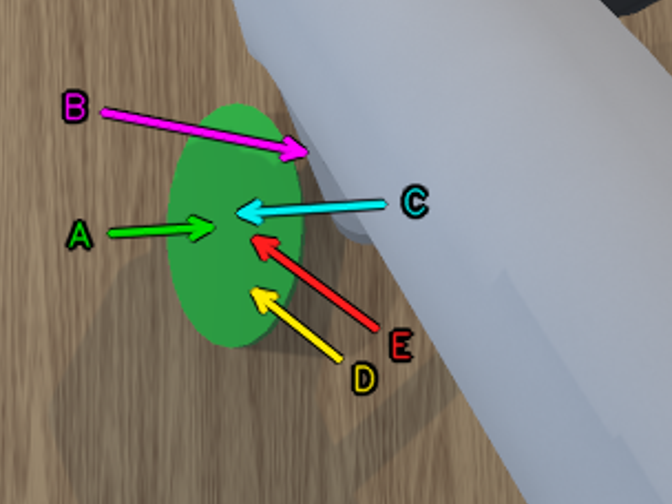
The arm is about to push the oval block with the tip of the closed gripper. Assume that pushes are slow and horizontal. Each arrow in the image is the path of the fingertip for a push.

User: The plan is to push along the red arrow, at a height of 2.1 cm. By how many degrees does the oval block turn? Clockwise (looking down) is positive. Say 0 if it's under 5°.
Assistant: 0
